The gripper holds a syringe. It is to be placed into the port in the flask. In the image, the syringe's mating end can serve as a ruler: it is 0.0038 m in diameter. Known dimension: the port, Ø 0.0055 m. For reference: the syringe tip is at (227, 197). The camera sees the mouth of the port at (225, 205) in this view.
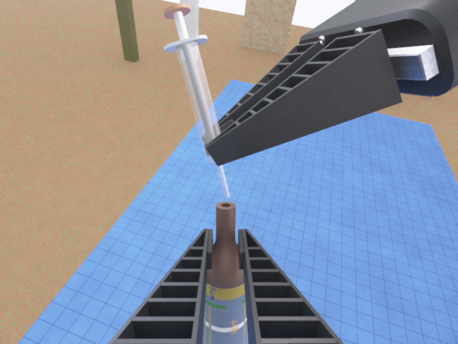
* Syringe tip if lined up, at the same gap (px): (225, 199)
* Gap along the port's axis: 3.5 mm
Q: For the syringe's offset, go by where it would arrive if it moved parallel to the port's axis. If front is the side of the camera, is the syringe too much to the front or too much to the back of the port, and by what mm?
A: Too much to the back, 3.3 mm.
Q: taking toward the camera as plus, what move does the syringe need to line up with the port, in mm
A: +3.3 mm
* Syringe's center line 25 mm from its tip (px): (216, 154)
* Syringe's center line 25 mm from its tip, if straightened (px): (228, 153)
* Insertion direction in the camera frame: [-0.01, 0.96, 0.27]
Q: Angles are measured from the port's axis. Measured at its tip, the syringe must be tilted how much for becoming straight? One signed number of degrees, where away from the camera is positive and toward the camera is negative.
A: +3°
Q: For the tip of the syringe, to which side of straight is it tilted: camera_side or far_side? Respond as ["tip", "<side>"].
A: ["tip", "camera_side"]
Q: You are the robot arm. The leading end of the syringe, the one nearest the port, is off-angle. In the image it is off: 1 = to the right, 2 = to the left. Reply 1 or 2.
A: 1
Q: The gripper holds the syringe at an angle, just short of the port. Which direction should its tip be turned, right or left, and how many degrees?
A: Left, 15 degrees
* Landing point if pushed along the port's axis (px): (227, 202)
